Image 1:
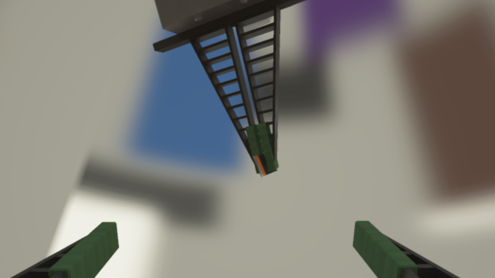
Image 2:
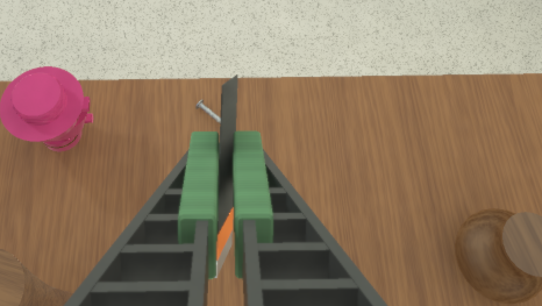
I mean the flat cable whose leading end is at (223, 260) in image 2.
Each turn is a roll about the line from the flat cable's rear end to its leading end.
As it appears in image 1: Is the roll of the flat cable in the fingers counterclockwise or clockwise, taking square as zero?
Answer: counterclockwise
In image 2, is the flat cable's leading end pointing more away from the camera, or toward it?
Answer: away
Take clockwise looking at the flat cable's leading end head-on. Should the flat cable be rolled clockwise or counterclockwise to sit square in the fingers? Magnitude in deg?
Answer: 12° clockwise
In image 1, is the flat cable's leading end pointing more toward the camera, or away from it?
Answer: toward
